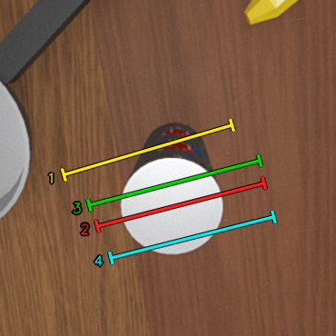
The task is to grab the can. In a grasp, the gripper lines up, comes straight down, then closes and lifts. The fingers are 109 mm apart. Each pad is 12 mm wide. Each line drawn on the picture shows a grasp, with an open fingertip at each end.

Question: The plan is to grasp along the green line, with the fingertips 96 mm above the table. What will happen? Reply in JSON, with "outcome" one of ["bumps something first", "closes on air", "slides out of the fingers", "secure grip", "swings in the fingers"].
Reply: {"outcome": "secure grip"}
